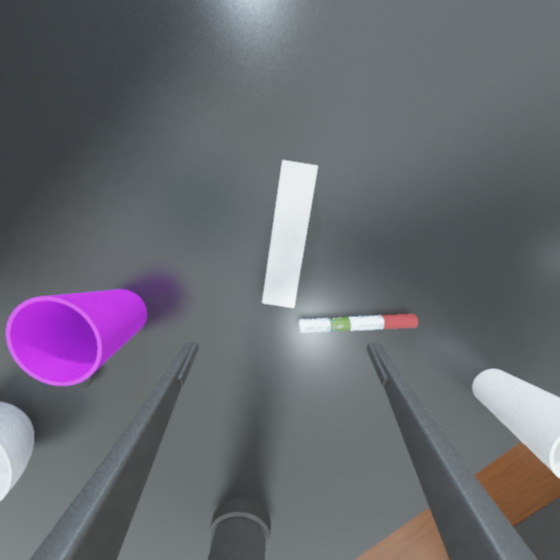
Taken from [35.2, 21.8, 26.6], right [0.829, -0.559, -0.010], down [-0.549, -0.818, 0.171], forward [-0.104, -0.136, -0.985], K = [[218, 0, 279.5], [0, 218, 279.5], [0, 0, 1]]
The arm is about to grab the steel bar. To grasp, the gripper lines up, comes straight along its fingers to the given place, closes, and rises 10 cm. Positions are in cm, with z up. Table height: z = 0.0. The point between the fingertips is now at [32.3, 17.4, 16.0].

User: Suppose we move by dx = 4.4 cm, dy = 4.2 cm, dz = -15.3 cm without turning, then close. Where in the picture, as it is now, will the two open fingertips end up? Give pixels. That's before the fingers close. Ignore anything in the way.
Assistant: [256, 236] and [331, 235]

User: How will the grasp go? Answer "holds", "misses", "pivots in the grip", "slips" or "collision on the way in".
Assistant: holds

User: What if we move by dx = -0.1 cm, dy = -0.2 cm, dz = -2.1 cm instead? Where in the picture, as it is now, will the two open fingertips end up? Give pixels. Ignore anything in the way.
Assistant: [212, 332] and [354, 332]

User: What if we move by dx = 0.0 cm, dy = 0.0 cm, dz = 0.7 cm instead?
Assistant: [192, 351] and [372, 352]

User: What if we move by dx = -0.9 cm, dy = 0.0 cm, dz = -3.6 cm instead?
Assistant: [207, 328] and [334, 328]
